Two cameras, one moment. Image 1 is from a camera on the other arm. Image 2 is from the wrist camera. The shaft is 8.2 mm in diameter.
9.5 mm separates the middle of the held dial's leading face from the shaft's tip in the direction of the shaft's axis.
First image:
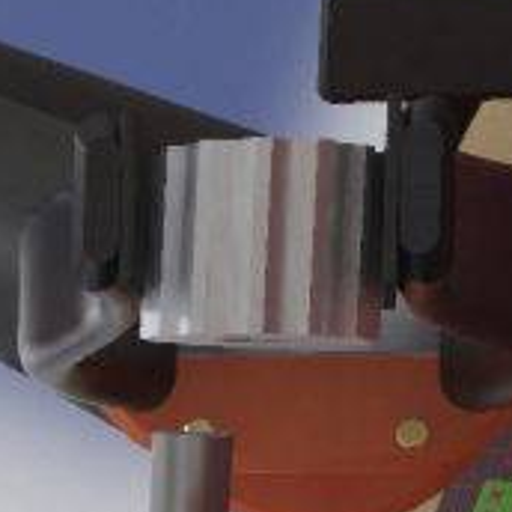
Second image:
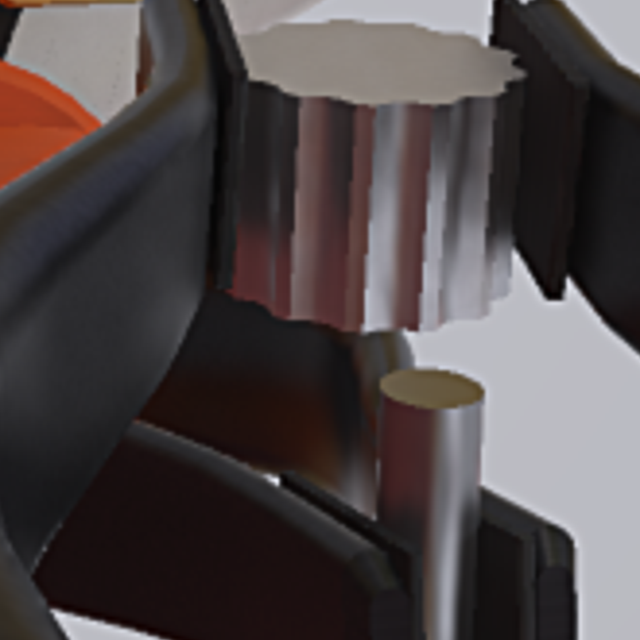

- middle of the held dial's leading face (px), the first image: (257, 340)
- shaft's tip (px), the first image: (193, 433)
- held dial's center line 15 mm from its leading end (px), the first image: (265, 188)
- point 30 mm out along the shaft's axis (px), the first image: (209, 132)
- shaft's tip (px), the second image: (431, 388)
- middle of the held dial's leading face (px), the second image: (359, 273)
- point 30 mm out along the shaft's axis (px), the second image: (446, 27)
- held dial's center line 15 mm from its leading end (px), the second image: (369, 95)
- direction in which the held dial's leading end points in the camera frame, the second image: [0.00, 0.97, 0.26]
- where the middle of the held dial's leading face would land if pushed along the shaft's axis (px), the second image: (355, 384)
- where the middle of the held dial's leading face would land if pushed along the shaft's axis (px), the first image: (252, 435)

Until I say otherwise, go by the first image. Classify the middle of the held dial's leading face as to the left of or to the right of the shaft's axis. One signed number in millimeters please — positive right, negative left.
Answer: 5.9

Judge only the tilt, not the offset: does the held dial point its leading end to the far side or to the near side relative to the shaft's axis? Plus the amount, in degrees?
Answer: near side, 3°

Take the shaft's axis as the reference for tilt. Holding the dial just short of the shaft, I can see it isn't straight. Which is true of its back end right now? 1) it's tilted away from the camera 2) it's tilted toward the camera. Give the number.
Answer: 1

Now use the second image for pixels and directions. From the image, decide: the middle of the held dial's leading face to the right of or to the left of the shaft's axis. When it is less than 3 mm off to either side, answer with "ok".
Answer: left

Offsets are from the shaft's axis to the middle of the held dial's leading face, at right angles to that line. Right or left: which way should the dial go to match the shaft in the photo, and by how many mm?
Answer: Right, 6.0 mm
